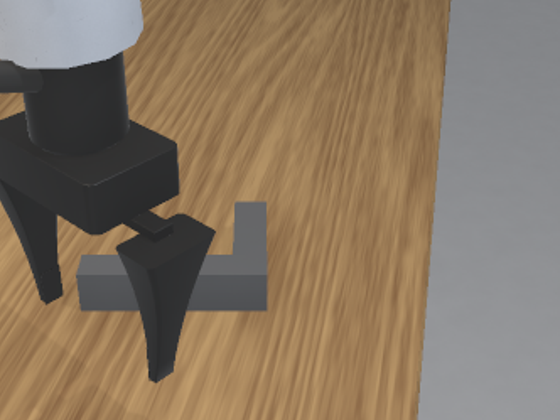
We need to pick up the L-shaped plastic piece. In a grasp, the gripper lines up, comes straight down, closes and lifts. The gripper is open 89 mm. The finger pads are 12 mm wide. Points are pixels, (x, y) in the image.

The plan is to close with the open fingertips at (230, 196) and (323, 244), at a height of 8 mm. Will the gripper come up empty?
Yes
